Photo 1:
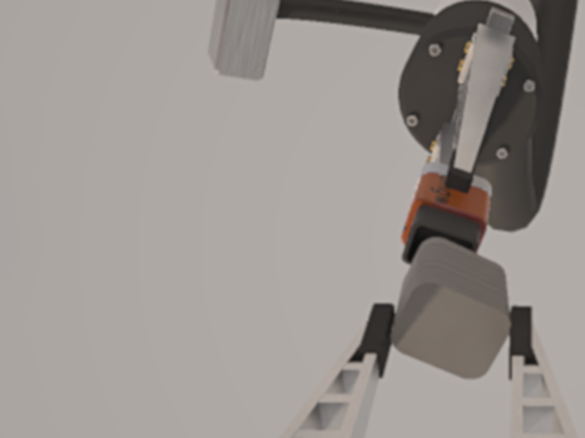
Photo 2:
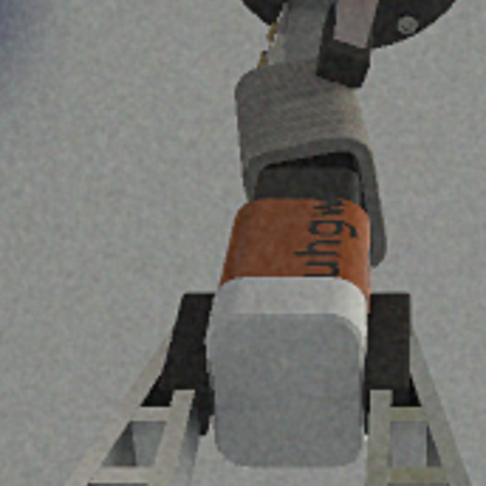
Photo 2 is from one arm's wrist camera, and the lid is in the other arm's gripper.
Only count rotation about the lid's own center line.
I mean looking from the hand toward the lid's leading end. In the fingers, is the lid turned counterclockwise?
no
